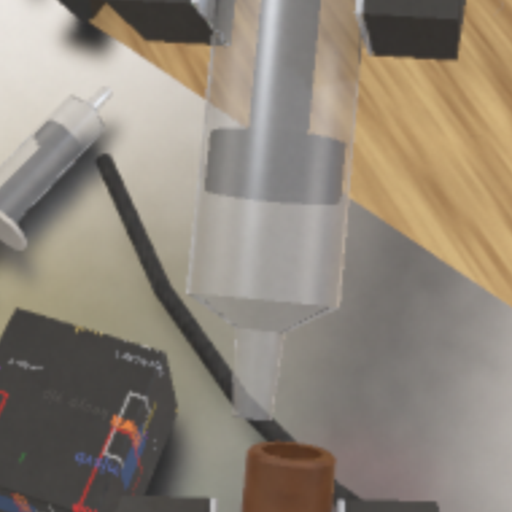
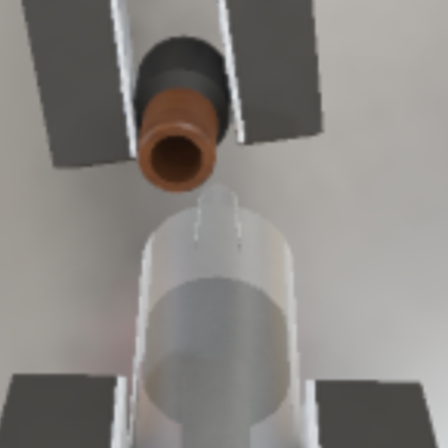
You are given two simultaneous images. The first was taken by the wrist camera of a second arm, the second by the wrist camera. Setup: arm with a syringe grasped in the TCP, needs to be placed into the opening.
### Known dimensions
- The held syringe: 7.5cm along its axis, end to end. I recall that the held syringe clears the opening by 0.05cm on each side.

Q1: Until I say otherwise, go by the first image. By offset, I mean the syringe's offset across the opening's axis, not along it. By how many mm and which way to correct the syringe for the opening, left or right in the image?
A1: 4.2 mm right
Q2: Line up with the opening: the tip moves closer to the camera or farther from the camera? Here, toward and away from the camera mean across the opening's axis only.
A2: Closer
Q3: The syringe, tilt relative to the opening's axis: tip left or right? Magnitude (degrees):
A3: 0°
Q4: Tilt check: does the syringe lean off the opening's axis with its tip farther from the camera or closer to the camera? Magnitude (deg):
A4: Closer, 8°
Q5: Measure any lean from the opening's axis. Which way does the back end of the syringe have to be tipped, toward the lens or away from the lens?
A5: Toward the lens
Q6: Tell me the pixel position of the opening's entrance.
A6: (291, 451)
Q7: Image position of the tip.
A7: (251, 417)
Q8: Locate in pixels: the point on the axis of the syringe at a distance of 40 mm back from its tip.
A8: (288, 29)
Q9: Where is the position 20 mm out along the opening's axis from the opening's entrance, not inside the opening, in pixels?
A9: (309, 247)
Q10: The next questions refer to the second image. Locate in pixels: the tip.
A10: (217, 198)
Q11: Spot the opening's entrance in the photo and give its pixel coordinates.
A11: (176, 159)
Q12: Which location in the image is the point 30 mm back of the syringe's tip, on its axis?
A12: (216, 387)
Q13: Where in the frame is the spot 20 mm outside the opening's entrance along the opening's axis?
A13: (167, 249)
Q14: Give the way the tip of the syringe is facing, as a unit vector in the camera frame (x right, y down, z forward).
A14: [0.05, -0.45, 0.89]
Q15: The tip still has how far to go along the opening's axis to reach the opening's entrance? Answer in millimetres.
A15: 2.0 mm
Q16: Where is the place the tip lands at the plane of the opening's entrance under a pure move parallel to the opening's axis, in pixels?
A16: (218, 190)
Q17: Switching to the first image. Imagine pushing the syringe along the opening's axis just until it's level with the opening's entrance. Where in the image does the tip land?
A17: (250, 437)
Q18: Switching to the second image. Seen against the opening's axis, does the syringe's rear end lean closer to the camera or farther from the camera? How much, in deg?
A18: Farther, 8°
